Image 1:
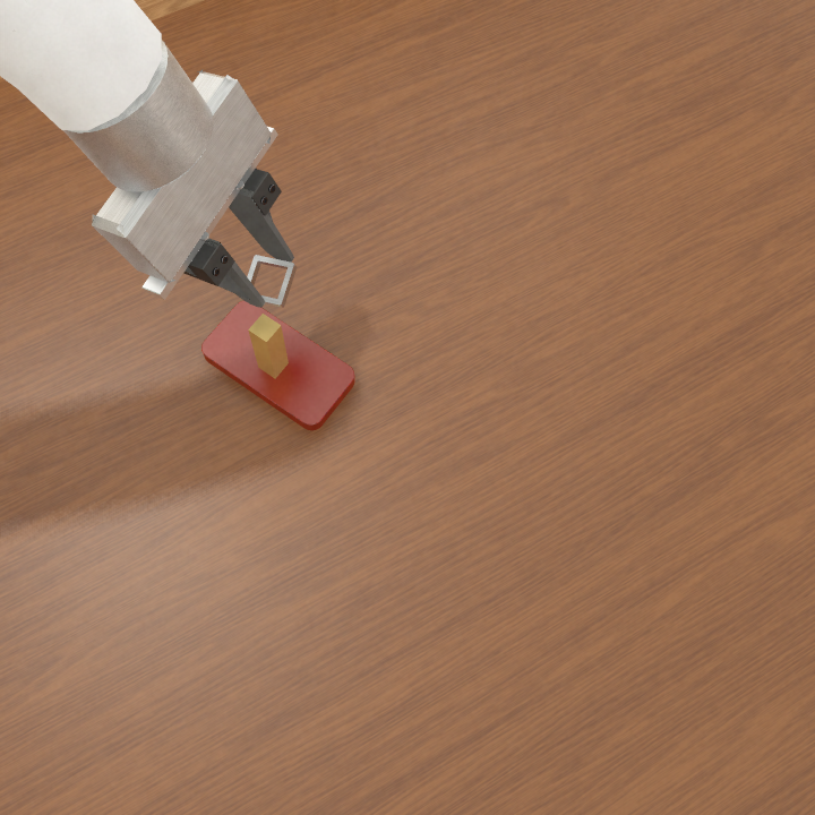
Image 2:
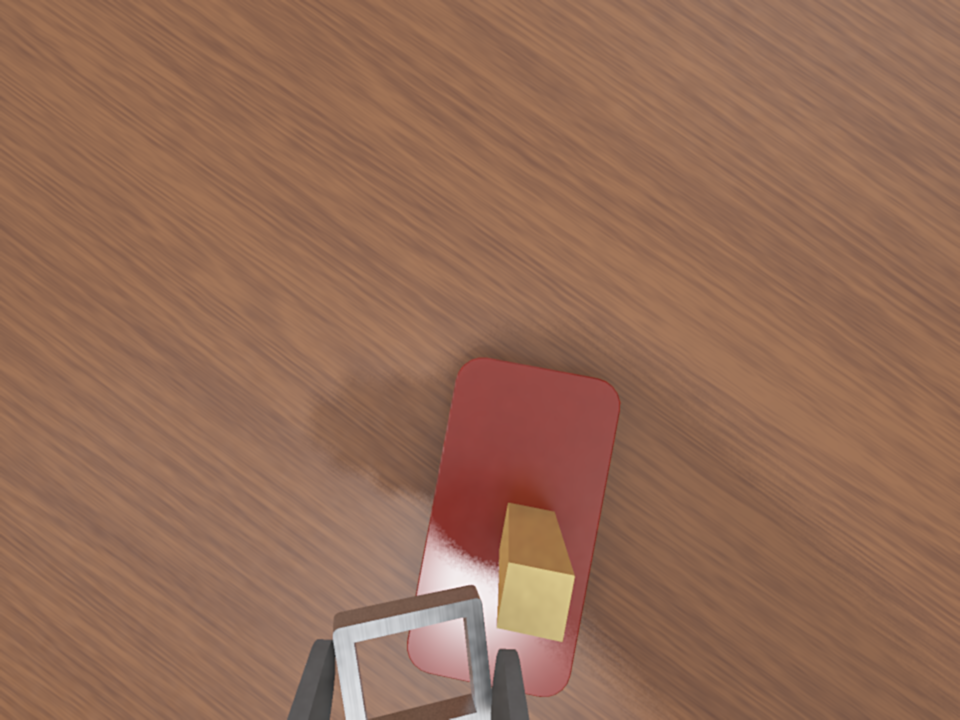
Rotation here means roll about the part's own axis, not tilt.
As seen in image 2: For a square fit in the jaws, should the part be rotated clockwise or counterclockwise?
Clockwise
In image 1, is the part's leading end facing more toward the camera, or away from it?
Away
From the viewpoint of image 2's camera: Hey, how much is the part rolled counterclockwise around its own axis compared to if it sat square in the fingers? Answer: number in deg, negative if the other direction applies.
11
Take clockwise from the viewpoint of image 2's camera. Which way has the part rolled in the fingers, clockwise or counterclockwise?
Counterclockwise
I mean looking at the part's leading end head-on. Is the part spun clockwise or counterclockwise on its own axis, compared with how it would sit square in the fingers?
Clockwise
